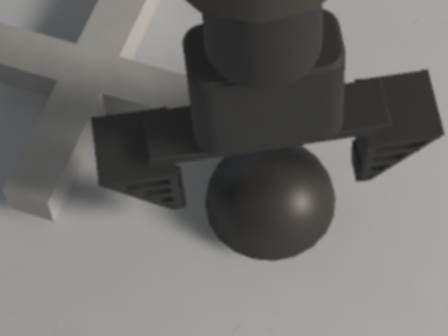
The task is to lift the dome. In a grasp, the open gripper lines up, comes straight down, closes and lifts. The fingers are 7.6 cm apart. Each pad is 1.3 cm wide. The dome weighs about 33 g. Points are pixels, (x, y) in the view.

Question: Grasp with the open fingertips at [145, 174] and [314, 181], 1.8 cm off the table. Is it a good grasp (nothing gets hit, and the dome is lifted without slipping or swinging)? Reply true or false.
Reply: false
